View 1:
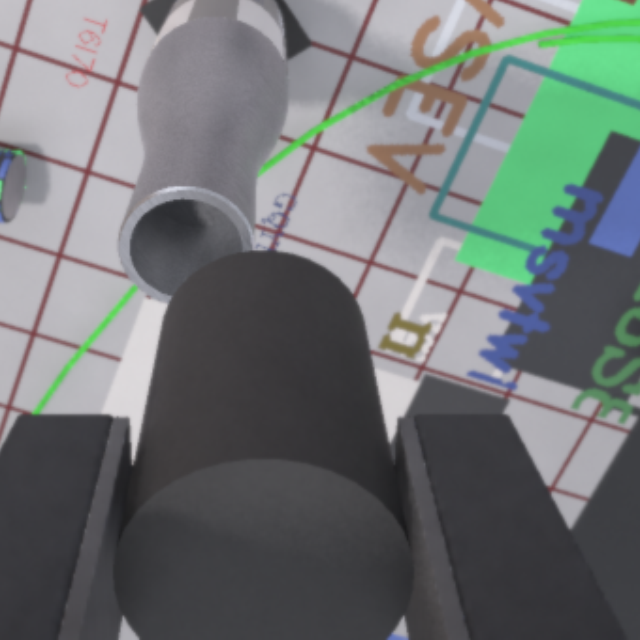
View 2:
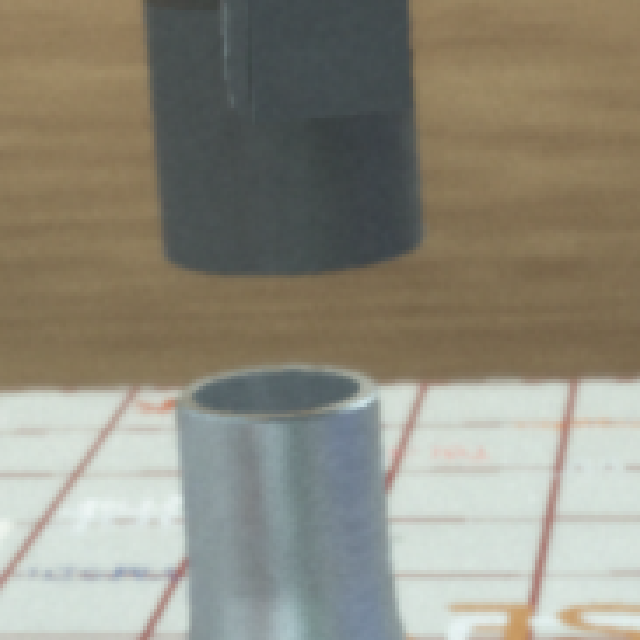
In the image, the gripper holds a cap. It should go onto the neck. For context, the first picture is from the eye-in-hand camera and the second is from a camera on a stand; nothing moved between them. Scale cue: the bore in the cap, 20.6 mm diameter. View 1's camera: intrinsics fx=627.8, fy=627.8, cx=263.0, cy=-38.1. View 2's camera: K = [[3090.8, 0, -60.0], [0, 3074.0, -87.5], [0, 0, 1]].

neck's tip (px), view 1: (186, 249)
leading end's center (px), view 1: (263, 337)
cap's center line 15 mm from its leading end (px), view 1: (263, 464)
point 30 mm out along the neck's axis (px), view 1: (148, 453)
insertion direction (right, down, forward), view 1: [0.00, -0.22, 0.98]
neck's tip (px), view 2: (276, 391)
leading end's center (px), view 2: (293, 247)
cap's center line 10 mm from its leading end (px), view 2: (285, 142)
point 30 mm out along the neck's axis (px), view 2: (252, 88)
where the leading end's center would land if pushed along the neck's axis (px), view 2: (306, 419)
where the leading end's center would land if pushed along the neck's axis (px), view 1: (263, 246)
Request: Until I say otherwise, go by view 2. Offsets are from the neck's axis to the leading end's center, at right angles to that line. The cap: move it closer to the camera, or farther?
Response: Farther
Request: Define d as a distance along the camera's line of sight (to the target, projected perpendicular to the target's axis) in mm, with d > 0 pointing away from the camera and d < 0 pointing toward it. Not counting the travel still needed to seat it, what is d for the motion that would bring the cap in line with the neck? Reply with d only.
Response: 11
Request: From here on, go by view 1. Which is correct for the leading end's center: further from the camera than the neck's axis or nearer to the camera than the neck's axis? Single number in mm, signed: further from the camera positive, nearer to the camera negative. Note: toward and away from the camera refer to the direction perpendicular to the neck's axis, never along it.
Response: -2
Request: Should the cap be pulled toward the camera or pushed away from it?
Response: pushed
